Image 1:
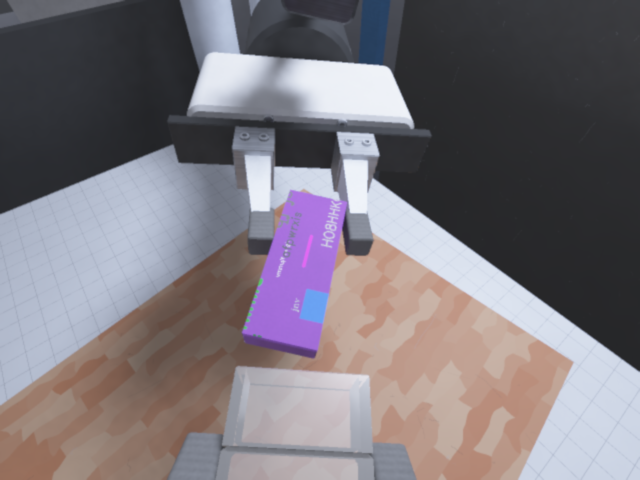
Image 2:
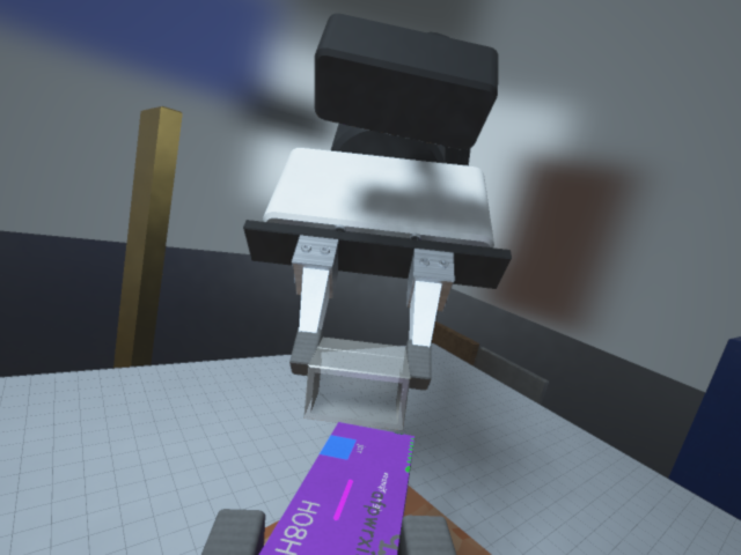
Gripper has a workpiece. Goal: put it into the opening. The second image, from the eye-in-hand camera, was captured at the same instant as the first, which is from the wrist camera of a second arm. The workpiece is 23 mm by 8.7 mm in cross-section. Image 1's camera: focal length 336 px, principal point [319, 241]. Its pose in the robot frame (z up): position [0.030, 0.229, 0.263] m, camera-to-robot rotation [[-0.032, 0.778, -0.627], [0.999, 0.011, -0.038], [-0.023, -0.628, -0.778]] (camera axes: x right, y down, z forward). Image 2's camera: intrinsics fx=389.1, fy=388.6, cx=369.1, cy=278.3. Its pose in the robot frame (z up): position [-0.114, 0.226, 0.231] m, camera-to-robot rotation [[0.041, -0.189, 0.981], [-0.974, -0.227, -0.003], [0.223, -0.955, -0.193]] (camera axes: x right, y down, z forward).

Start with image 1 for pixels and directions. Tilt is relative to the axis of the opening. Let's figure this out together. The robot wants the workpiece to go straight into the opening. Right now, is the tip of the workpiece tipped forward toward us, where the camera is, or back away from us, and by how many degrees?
Back away from us, 3 degrees.
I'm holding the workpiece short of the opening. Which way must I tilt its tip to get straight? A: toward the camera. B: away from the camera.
A
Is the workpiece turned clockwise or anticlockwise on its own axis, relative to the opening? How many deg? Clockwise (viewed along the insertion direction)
Anticlockwise, 1°
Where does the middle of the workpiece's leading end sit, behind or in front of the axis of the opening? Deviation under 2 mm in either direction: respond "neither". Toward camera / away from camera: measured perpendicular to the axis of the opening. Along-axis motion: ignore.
Behind
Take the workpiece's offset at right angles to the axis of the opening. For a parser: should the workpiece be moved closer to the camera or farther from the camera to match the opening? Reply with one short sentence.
It should be moved closer to the camera.
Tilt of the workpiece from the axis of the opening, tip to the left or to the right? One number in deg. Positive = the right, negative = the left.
-9
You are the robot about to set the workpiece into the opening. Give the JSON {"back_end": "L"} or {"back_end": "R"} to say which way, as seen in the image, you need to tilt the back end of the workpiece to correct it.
{"back_end": "L"}
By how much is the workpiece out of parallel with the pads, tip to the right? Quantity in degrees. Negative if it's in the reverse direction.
-15
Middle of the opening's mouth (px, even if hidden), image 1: [301, 379]
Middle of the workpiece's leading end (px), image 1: [279, 347]
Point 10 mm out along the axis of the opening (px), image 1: [303, 343]
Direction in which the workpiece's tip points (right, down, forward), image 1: [-0.19, 0.81, -0.55]
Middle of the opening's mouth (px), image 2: [356, 398]
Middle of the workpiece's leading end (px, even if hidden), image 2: [374, 442]
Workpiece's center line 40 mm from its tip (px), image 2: [339, 540]
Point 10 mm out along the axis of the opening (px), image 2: [353, 414]
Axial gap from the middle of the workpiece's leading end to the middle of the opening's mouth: 11.0 mm
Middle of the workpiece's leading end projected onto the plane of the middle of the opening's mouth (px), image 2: [375, 422]
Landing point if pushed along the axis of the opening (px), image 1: [275, 385]
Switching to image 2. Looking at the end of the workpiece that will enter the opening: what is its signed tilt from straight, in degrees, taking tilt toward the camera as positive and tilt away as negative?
-3°
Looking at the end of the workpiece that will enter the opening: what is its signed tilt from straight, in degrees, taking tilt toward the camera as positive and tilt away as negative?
-3°
